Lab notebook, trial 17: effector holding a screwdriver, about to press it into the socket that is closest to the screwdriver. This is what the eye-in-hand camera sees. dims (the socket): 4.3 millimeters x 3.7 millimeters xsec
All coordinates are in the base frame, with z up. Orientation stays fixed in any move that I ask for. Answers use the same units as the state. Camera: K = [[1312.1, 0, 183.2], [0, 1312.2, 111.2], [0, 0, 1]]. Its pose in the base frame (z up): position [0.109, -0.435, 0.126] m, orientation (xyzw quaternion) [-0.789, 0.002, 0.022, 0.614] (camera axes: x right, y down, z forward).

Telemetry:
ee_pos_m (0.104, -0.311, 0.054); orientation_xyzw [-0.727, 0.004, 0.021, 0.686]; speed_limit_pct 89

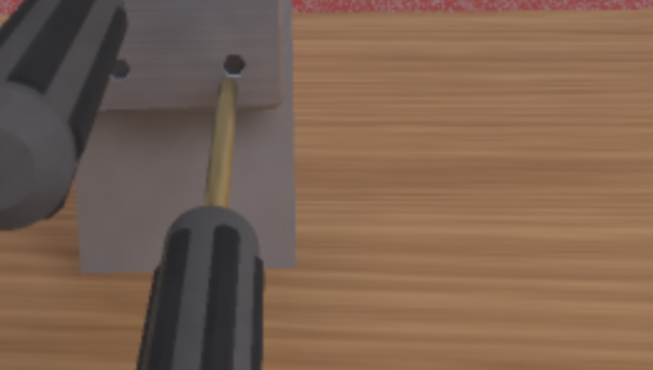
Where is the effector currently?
(0.104, -0.311, 0.054)
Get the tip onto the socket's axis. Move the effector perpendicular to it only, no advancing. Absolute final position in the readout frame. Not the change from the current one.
(0.105, -0.311, 0.057)
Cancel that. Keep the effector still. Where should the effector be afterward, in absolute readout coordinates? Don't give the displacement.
(0.104, -0.311, 0.054)
